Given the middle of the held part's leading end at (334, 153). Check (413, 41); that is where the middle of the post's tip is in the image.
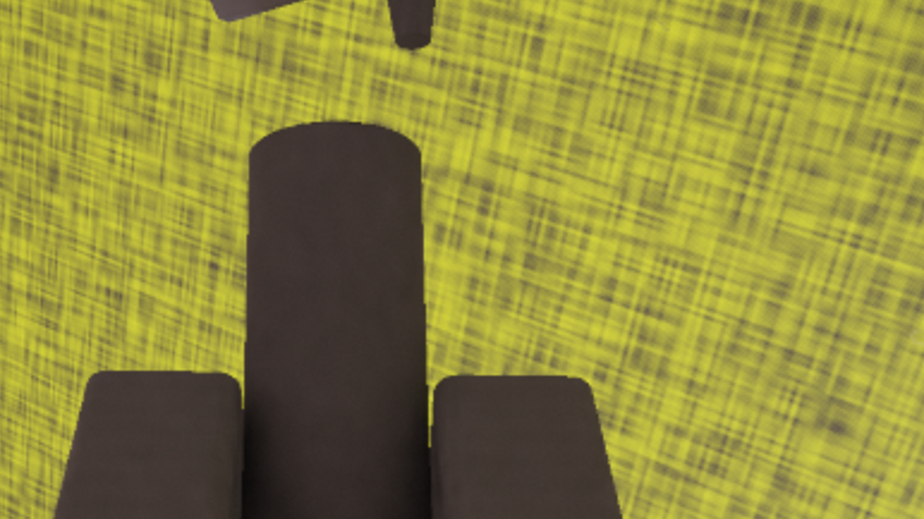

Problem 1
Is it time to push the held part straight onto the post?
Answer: No. Swing the held part's rear end 2° closer to the camera, pivoting on its leading end. Shift the held part 6 mm right and 2 mm closer to the camera. Then slide it straight on.
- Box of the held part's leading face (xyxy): [249, 119, 420, 183]
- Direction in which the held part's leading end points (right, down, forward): [0.01, -0.93, 0.38]
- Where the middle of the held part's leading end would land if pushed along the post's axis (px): (333, 59)
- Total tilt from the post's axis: 2°
